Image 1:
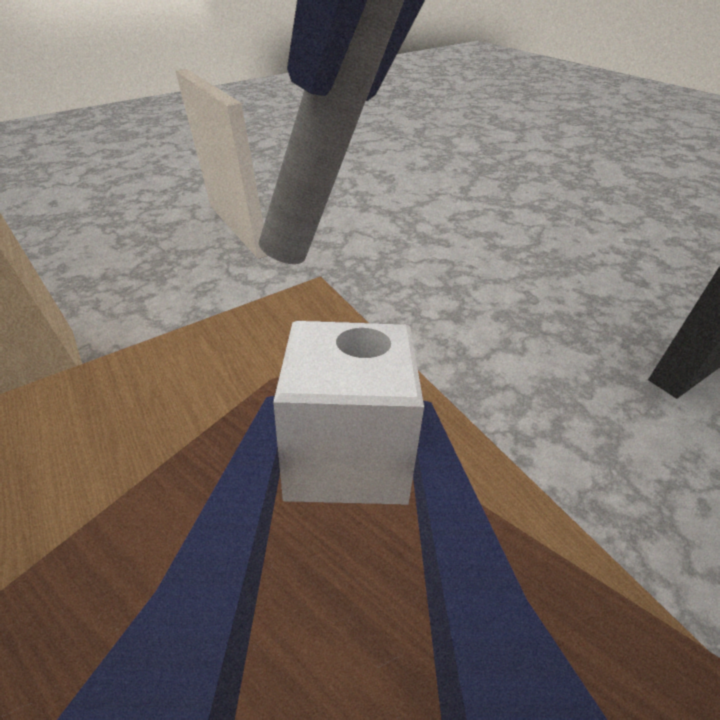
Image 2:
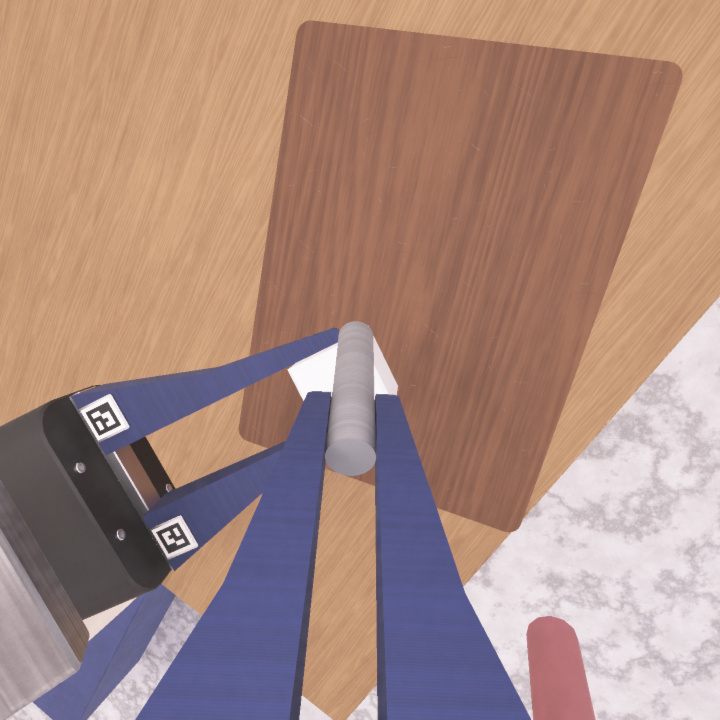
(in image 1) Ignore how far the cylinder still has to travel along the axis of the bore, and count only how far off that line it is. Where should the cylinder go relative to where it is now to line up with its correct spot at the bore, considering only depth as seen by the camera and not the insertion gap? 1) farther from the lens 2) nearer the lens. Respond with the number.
2

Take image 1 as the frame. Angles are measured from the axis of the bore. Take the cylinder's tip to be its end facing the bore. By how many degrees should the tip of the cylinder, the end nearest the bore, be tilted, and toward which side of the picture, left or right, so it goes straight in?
20° to the right

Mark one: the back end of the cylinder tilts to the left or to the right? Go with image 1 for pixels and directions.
right

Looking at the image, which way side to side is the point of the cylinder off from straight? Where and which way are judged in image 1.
Left

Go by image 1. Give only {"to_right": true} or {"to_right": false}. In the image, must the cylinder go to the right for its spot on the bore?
{"to_right": true}

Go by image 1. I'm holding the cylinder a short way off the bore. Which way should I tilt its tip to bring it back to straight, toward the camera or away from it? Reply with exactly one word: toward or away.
toward

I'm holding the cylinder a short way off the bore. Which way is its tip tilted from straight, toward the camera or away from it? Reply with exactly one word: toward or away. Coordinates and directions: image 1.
away

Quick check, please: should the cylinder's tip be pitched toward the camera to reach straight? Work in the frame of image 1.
Yes
